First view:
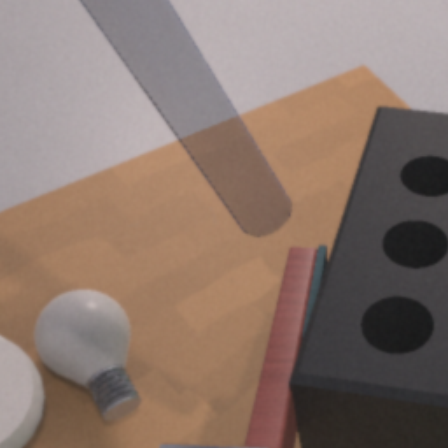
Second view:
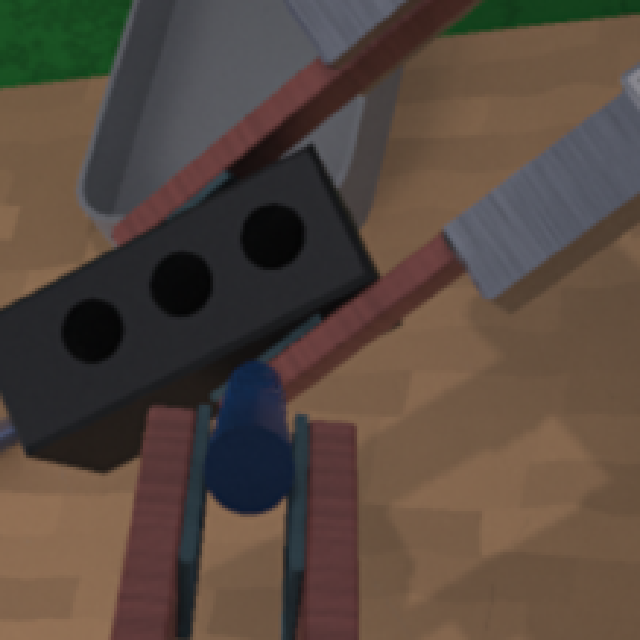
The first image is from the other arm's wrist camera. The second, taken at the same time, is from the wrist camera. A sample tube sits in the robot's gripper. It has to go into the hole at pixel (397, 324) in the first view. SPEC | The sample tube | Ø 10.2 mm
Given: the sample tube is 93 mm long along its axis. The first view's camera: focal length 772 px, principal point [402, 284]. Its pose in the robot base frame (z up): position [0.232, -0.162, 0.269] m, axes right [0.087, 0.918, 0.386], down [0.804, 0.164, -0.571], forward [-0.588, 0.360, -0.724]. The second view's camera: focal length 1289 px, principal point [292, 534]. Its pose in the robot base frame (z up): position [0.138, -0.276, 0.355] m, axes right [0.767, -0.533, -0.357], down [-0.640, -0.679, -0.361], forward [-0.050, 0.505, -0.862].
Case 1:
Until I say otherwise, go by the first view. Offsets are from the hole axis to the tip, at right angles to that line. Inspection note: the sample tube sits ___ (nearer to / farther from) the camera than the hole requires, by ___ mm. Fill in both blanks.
Farther from, 21 mm
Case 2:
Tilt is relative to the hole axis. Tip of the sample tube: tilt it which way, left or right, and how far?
18° to the left
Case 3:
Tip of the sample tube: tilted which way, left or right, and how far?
18° to the right
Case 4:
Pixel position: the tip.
[267, 217]
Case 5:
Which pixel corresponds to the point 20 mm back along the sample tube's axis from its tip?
[213, 135]
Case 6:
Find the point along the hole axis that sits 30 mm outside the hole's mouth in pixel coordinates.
[397, 195]
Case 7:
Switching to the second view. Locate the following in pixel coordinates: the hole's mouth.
[272, 236]
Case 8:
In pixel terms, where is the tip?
[255, 389]
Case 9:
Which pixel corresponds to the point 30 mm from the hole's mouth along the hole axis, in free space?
[235, 190]
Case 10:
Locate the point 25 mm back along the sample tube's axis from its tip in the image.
[254, 404]
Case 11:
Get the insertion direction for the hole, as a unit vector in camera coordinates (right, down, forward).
[0.19, 0.03, 0.98]
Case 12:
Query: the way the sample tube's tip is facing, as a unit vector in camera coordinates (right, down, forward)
[-0.02, -0.21, 0.98]
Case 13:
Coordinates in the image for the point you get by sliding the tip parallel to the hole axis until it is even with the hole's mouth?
[264, 394]
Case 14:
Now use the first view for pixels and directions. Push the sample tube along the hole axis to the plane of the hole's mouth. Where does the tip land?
[273, 247]
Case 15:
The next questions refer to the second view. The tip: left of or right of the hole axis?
Left
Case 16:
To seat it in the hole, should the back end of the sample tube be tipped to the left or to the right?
left
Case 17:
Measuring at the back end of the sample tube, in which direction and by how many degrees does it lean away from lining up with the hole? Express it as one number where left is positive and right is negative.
-12°
